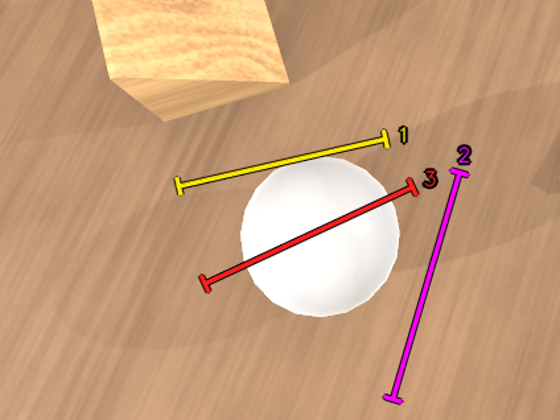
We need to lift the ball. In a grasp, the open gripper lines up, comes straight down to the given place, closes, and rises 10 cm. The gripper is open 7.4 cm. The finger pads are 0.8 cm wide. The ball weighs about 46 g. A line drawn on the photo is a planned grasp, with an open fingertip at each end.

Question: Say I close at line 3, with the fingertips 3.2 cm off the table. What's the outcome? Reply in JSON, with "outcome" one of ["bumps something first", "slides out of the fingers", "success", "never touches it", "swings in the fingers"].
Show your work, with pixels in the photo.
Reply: Open fingertips: (204, 283) and (412, 187)
Way in: clear.
The fingers overlap it by 2.1 cm from their tips.
Width at the pads: 5.0 cm
Once gripped, the pads press on it about 10° from head-on.
Weight: about 46 g
Center of mass: (320, 234), 0.1 cm horizontally from the middle of where it's gripped
The pads can hold that.
Answer: {"outcome": "success"}
